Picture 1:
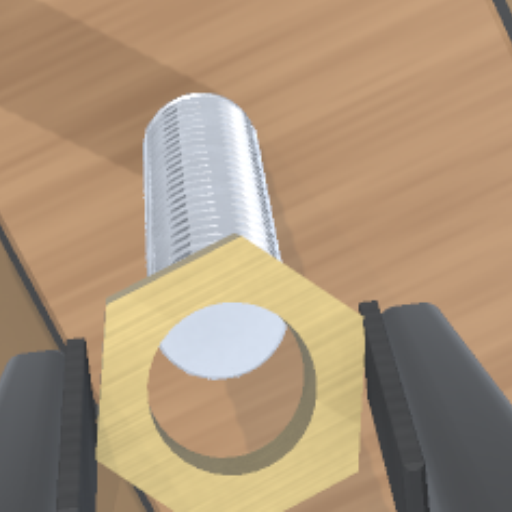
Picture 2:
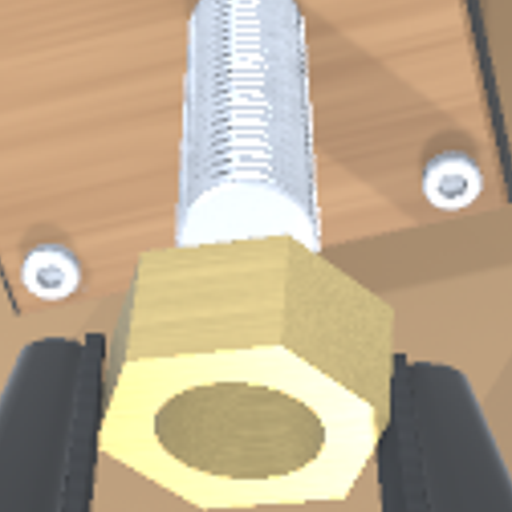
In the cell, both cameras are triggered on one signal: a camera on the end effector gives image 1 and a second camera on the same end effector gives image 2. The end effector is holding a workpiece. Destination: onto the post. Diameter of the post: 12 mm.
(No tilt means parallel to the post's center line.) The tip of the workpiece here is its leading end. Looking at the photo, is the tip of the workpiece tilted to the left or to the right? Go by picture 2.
To the right.
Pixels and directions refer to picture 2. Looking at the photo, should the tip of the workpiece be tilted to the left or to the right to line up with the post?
To the left.
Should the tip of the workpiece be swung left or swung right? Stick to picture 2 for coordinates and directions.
It should be swung left.
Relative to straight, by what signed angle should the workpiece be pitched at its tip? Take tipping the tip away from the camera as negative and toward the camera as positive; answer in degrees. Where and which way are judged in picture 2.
-19.5°
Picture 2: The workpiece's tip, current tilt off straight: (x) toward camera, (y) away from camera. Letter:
x
